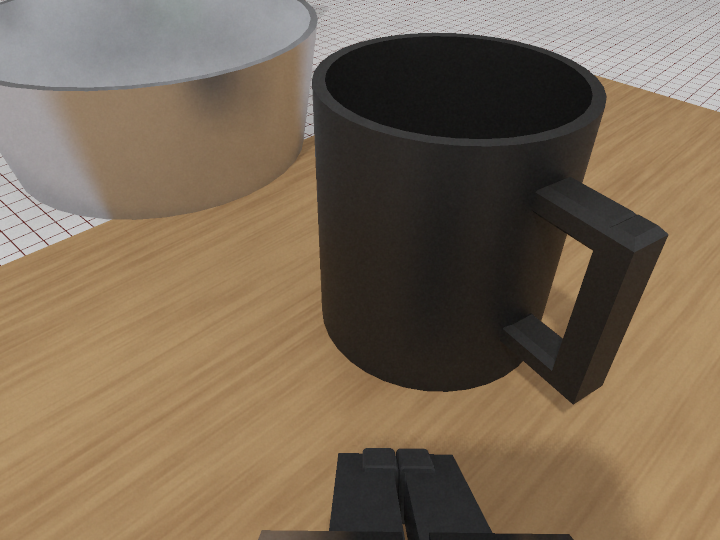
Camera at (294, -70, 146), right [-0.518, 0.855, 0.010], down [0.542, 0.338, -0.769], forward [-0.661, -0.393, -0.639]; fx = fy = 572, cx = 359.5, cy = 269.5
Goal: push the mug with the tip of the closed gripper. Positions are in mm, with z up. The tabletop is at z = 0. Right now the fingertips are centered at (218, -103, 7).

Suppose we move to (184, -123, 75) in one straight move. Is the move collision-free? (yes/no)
no
